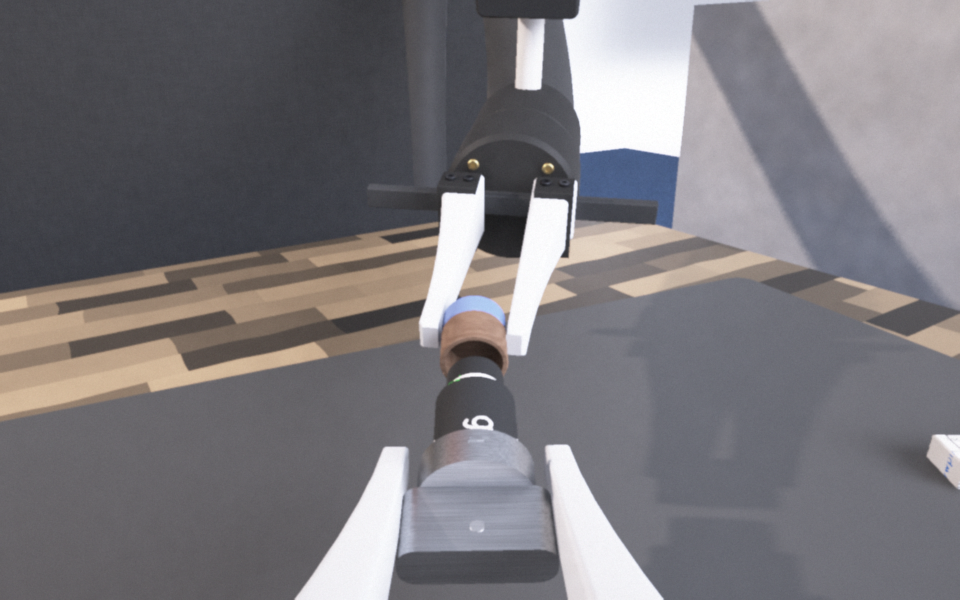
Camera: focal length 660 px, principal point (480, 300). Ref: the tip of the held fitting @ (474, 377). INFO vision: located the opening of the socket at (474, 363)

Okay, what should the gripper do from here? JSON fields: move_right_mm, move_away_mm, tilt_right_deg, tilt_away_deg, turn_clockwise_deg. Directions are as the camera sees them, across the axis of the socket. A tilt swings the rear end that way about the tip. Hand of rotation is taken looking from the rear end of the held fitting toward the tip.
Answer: {"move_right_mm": -0.2, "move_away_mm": 0.2, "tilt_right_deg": 0, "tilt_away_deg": 0, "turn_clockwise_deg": 0}
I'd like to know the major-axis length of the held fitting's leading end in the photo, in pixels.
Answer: 53 px
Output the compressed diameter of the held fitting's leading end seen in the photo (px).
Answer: 41 px
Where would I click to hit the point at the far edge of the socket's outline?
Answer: (474, 386)
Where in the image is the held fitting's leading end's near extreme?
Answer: (474, 356)
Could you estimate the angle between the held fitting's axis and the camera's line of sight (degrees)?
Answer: 40°
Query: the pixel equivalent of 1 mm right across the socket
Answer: 3.2
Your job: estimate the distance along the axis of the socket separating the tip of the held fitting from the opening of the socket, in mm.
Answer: 6.9 mm
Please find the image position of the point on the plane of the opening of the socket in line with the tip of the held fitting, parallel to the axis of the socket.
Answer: (474, 363)
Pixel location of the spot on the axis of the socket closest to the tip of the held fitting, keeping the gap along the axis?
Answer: (474, 377)
